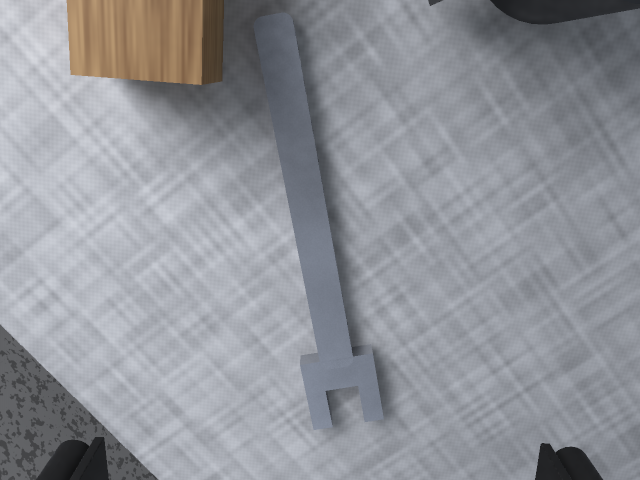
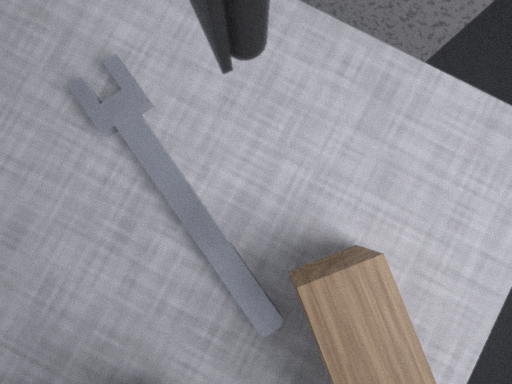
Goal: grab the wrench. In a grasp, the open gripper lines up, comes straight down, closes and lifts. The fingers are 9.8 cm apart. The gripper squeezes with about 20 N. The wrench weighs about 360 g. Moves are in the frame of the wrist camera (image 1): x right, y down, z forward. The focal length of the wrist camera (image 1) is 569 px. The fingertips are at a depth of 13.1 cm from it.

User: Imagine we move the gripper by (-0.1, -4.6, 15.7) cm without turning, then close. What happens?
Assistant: It's held firmly, and lifts cleanly.
